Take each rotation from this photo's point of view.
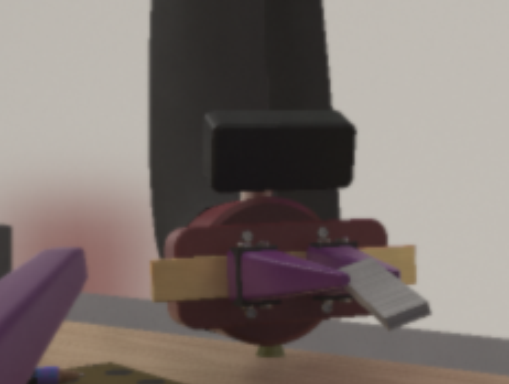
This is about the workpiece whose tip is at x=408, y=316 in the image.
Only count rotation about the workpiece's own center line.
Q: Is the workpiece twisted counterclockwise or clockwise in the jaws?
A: counterclockwise
